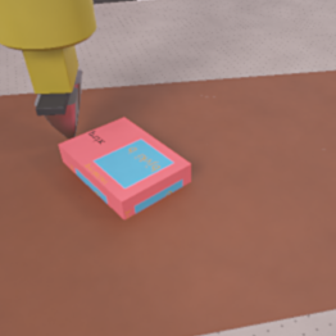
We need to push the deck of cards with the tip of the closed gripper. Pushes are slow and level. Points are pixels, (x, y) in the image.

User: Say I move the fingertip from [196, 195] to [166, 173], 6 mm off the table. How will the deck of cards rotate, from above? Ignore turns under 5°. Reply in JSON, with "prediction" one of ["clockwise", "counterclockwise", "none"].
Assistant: {"prediction": "counterclockwise"}

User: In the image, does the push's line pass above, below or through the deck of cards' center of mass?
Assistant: Above it

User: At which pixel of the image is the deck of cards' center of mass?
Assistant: [124, 162]
